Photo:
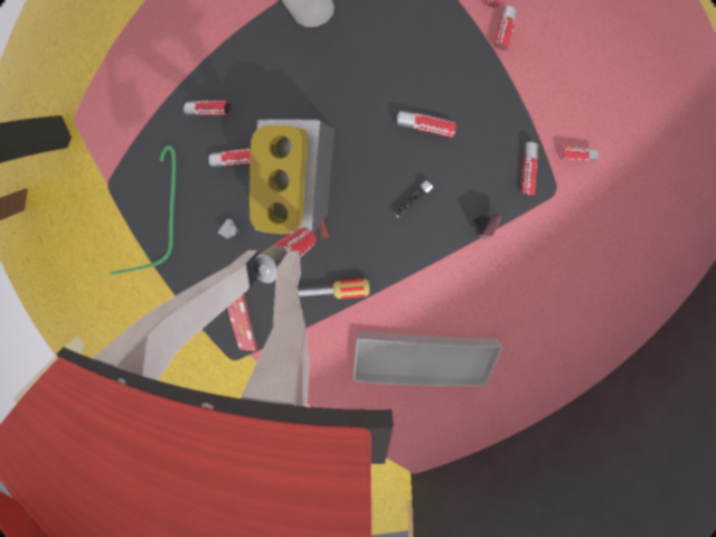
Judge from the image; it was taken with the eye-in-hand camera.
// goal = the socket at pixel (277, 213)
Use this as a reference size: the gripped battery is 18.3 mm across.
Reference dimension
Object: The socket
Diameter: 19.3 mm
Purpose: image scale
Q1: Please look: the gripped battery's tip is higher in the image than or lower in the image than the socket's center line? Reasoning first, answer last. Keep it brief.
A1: Tip at [305, 237], socket at [277, 213]
Gap along the axis ≈ 9.4 mm
Pushed straight in, it lands at [307, 234]
Its miss has a component of 21.2 px down in the image
Scale that way ≈ 1.16 px/mm
Offset = 21.2 / 1.16 = 18.3 mm
Answer: Lower
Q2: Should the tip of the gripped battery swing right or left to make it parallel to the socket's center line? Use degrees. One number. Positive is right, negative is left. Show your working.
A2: Tip at [305, 237]
50 mm back along its center line: [275, 260]
If it were straight, that would be at [286, 261]
The difference has a component of 10.8 px left
At about 1.45 px/mm, that's 10.8 / 1.45 = 7.4 mm
Its back end leans asin(7.4 / 50) = 9° that way, so its tip points right
Answer: -9
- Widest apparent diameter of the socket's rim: 23 px
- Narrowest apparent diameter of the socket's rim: 21 px
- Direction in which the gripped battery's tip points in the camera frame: [0.21, -0.39, 0.90]
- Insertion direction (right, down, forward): [0.06, -0.40, 0.91]
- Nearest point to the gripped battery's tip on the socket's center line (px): [273, 216]
